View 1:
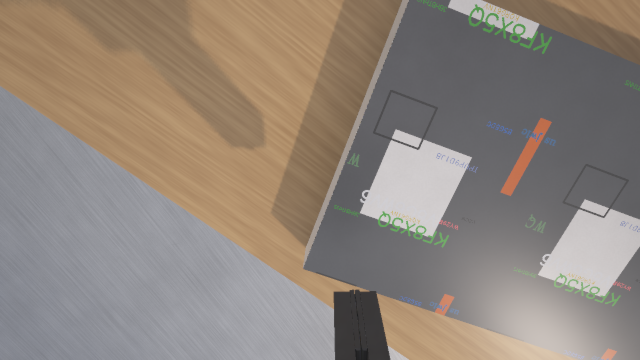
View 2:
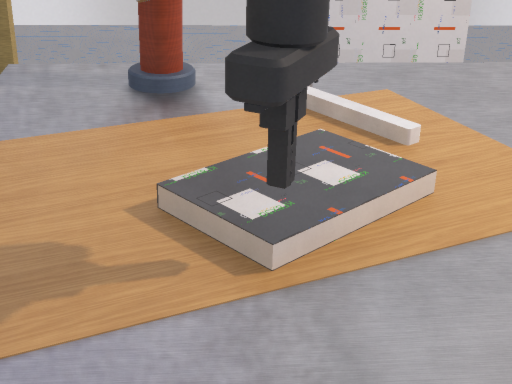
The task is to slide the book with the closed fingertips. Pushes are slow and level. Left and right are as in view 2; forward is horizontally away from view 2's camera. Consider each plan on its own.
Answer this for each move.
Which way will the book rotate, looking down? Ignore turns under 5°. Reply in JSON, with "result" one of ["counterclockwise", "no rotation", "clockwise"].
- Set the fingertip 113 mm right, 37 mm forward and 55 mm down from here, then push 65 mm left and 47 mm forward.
{"result": "no rotation"}
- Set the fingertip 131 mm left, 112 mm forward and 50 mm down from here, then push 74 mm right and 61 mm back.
{"result": "counterclockwise"}
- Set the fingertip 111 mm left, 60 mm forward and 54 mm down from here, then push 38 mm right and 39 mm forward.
{"result": "clockwise"}
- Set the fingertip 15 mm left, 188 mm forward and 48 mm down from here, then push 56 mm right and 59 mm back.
{"result": "clockwise"}
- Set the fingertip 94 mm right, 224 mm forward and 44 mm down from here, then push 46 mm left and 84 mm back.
{"result": "no rotation"}
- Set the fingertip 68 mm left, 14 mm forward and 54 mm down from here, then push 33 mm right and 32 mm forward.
{"result": "no rotation"}
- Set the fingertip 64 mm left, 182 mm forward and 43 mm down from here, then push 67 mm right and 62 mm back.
{"result": "no rotation"}
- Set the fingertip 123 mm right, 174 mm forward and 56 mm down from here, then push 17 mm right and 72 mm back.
{"result": "clockwise"}
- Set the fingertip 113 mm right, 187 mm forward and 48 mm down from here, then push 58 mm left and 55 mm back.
{"result": "no rotation"}
